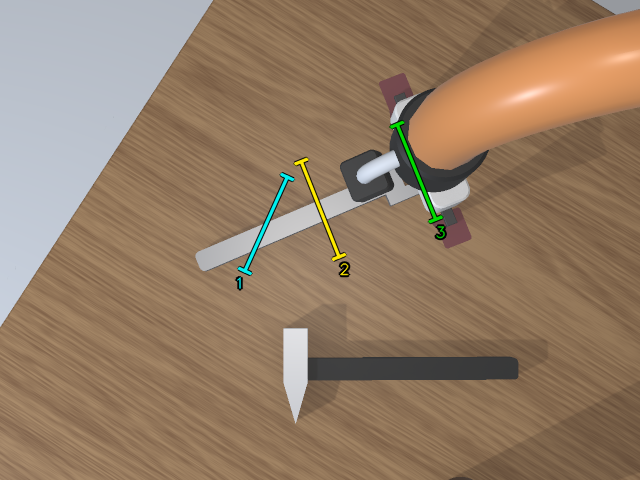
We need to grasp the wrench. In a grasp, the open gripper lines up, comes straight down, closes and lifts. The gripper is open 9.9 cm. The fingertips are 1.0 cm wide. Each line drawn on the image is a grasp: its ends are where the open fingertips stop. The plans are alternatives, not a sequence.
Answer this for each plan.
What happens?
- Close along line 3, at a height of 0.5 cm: It swings in the fingers, since they grip too far from its center of mass.
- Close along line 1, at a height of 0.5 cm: It swings in the fingers, since they grip too far from its center of mass.
